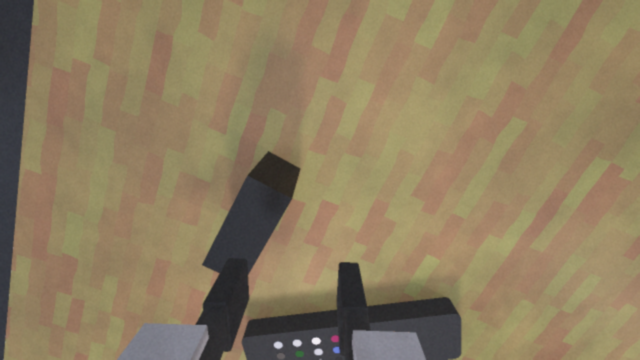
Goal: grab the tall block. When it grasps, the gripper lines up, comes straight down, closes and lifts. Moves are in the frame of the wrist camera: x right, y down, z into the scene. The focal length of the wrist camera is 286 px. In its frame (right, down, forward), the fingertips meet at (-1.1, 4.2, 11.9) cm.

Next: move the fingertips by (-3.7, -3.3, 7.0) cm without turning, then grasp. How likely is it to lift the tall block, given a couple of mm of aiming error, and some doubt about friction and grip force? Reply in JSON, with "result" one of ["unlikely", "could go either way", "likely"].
{"result": "unlikely"}

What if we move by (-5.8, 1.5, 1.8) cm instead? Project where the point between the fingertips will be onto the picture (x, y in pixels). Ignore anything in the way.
(176, 299)

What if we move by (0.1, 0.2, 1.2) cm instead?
(296, 276)

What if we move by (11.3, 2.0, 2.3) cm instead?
(523, 304)

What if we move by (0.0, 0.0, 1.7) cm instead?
(296, 268)

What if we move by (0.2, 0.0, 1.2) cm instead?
(300, 271)

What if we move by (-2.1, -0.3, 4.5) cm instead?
(264, 248)
